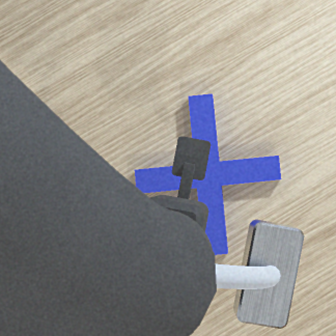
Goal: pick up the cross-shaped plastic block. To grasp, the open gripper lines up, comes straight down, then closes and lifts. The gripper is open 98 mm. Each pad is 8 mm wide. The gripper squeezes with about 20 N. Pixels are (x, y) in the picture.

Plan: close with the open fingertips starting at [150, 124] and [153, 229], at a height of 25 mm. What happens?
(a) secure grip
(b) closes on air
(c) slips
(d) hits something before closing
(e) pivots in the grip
b
